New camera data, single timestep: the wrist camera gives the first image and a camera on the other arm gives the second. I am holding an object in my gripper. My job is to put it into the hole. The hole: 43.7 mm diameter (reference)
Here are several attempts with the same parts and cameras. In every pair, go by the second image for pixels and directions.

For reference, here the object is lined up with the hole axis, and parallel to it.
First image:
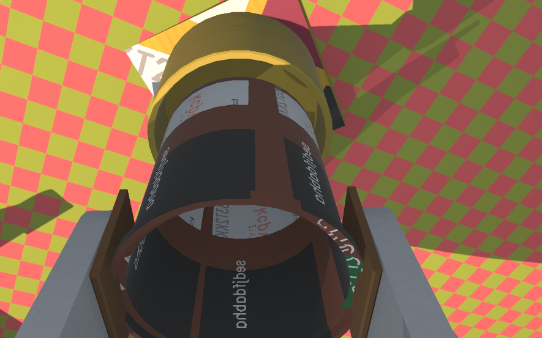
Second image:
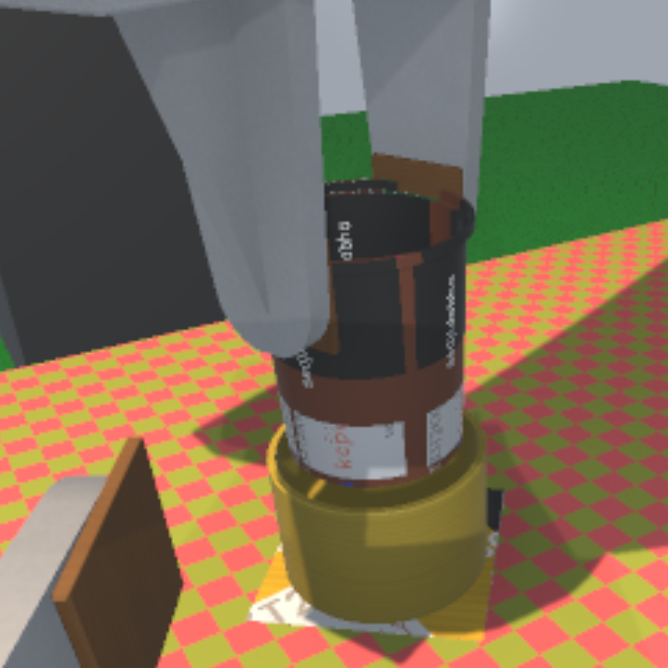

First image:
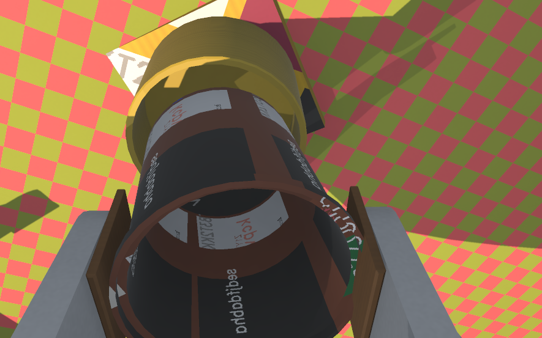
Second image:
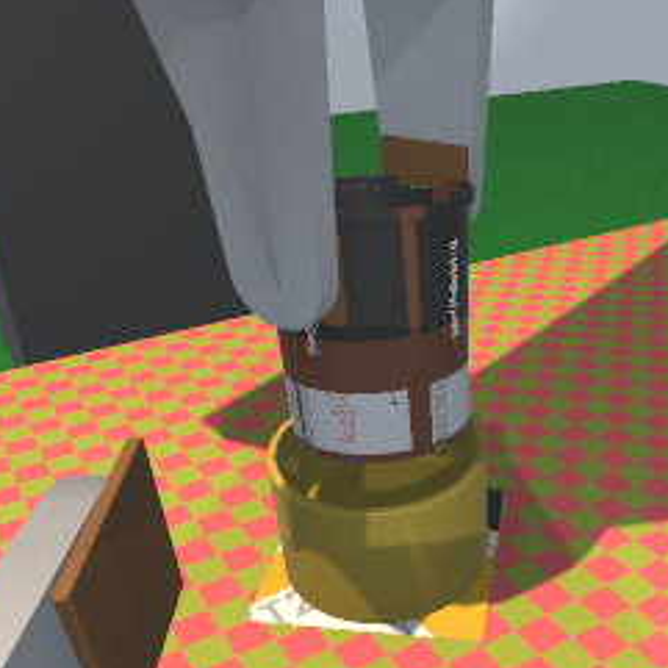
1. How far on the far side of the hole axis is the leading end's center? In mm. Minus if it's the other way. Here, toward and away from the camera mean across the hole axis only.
+0.3
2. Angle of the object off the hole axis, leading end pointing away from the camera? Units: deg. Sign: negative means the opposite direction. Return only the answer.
-9
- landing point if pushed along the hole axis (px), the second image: (383, 442)

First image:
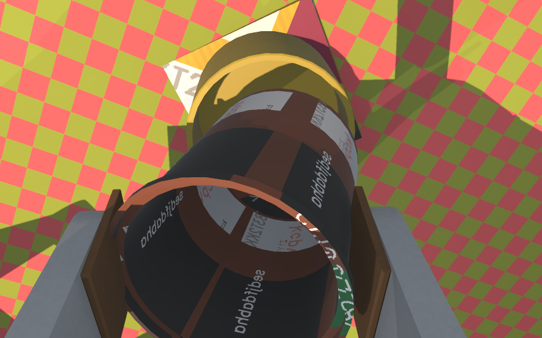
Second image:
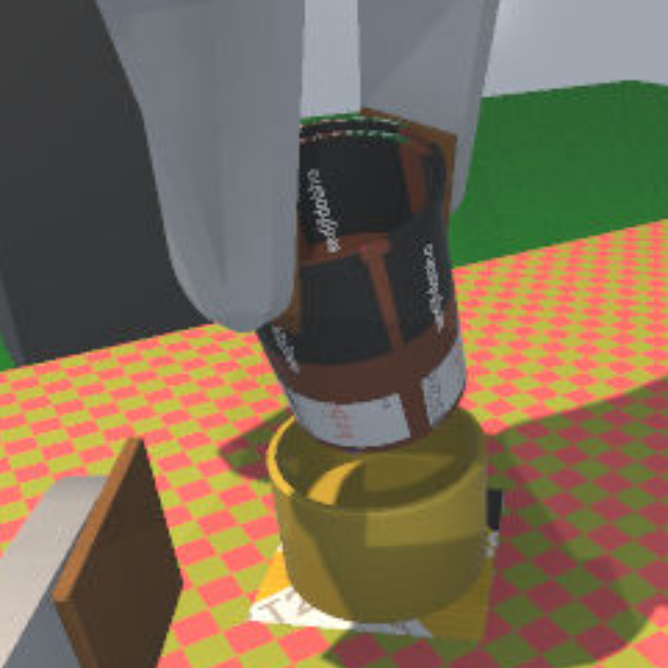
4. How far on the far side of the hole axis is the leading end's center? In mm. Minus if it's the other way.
+2.1
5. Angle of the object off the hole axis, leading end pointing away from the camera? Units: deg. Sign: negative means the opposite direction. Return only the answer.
+14
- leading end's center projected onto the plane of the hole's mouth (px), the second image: (383, 437)

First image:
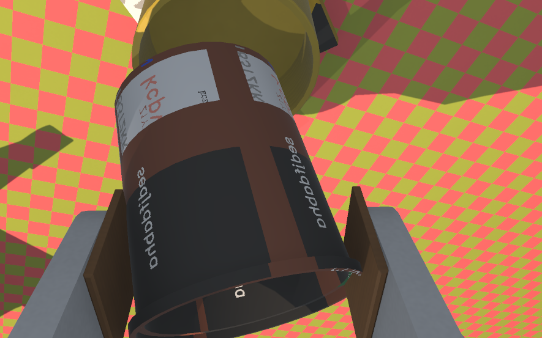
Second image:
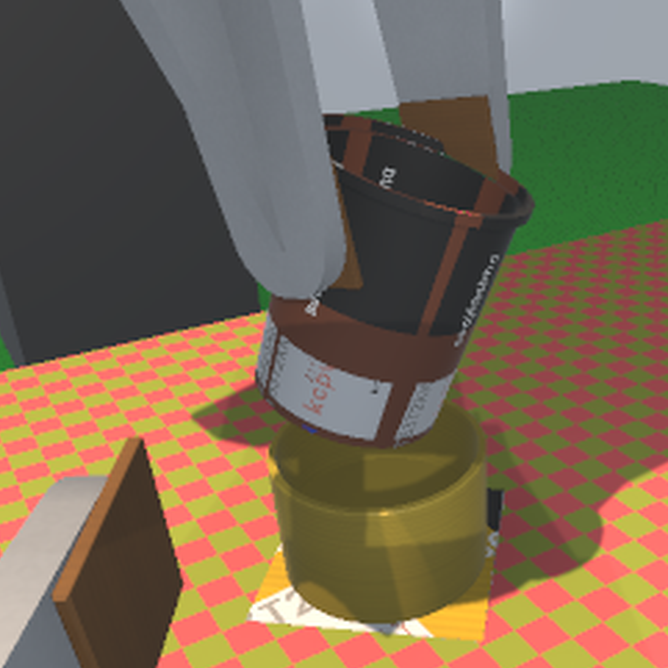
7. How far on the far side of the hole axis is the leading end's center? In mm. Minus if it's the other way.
-3.3
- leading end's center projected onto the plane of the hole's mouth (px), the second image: (353, 455)

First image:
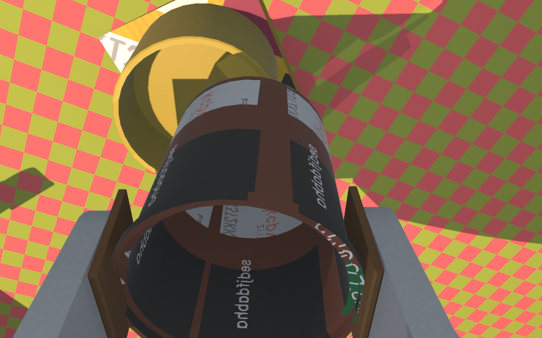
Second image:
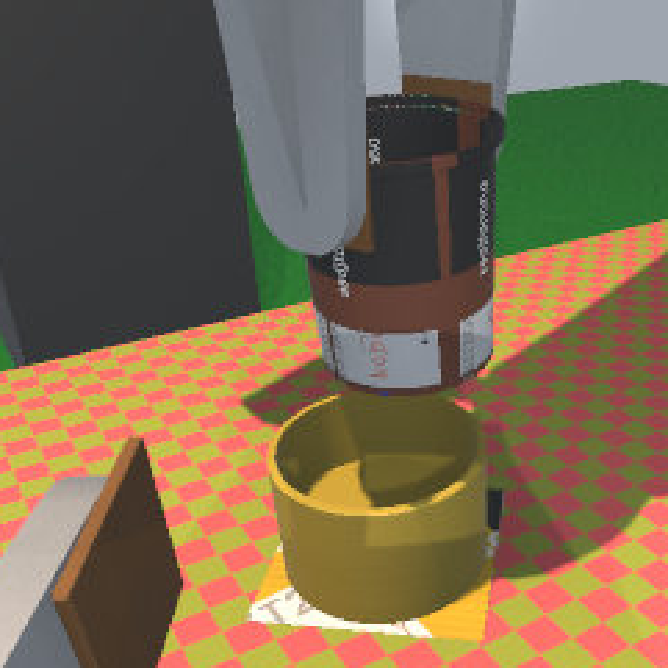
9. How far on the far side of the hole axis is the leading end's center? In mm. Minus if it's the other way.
+13.1
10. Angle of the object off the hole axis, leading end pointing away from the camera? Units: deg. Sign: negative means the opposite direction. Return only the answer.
+2
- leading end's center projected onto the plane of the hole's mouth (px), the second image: (411, 408)
